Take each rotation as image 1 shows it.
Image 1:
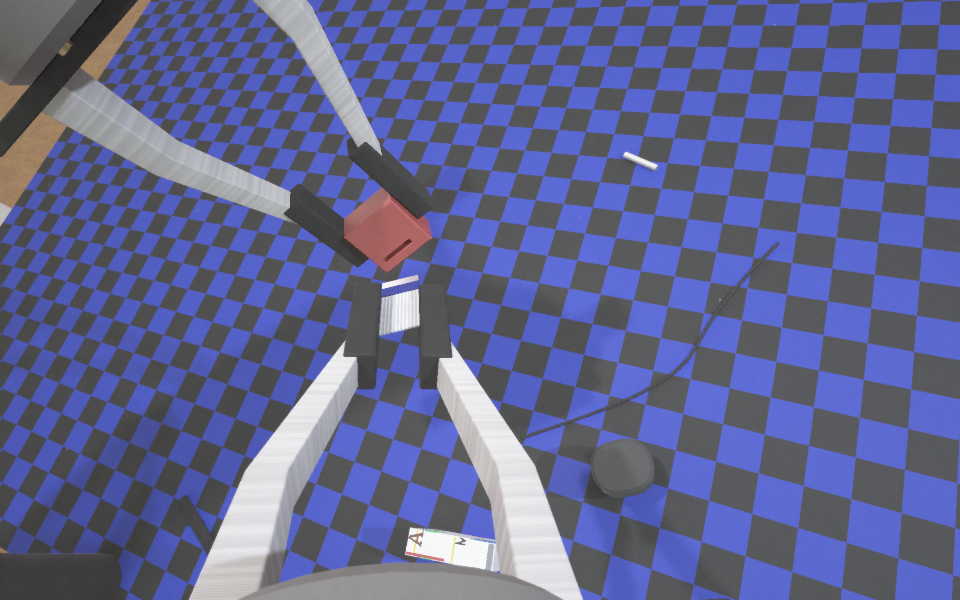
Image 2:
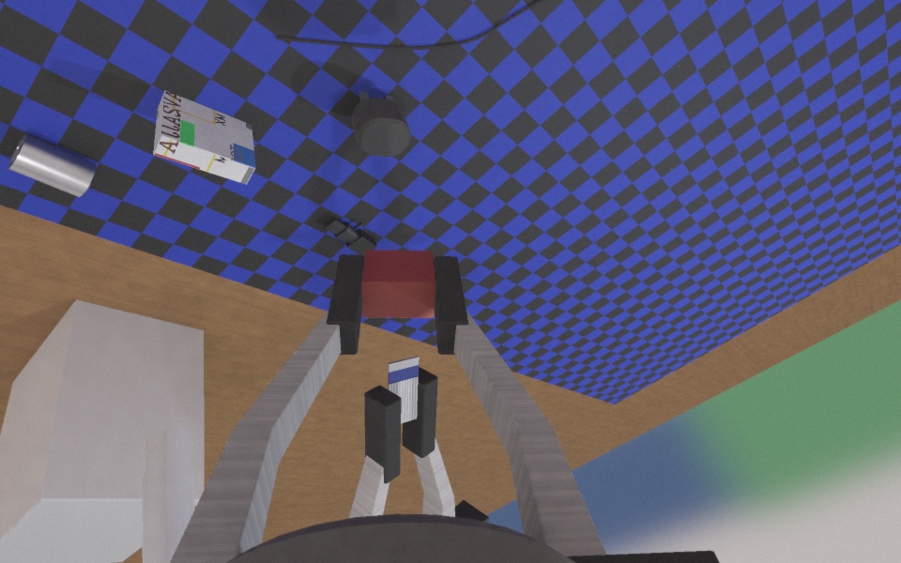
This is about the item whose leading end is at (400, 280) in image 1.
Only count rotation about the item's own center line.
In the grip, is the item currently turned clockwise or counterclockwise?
counterclockwise

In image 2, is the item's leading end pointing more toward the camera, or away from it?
toward
